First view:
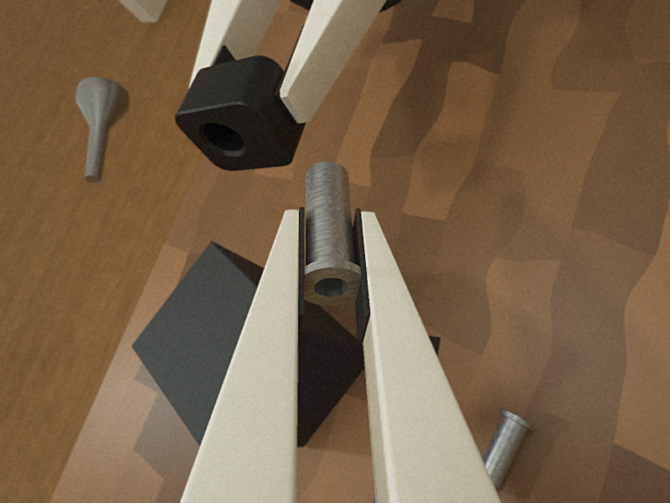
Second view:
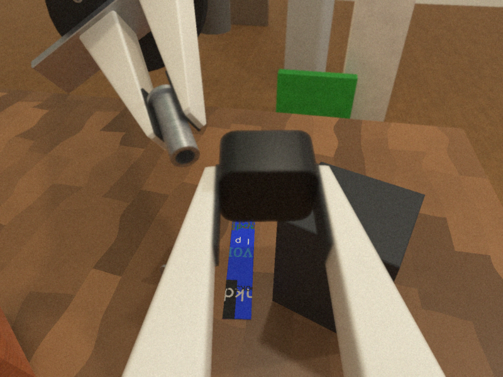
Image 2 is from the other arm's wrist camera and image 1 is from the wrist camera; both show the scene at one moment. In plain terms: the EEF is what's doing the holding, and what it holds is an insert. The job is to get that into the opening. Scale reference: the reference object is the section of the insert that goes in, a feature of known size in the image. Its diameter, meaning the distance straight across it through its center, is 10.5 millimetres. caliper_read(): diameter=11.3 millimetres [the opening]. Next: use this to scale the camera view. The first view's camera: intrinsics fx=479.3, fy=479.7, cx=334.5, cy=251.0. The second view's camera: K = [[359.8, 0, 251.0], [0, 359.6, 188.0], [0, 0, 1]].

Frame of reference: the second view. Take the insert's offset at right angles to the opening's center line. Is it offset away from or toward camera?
Away
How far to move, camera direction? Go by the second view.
10.3 mm toward the camera.
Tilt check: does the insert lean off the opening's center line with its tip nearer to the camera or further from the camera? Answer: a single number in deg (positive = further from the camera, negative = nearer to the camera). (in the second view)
+2.1
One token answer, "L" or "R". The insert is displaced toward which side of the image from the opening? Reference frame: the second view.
L
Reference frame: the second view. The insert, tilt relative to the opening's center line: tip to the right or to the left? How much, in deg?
Right, 19.2°
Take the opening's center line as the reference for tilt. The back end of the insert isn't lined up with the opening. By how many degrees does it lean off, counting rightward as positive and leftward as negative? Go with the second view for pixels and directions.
-19.2°
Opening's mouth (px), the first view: [222, 140]
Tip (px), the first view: [327, 177]
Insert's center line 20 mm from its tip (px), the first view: [329, 241]
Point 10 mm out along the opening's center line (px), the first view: [209, 169]
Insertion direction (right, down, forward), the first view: [0.24, -0.87, 0.44]
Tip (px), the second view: [185, 157]
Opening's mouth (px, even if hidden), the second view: [274, 155]
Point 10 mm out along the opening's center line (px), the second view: [272, 134]
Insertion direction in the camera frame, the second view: [0.03, 0.78, -0.63]
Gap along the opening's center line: 8.3 mm
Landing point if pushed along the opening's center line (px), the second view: [183, 174]
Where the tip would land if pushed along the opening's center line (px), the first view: [335, 151]
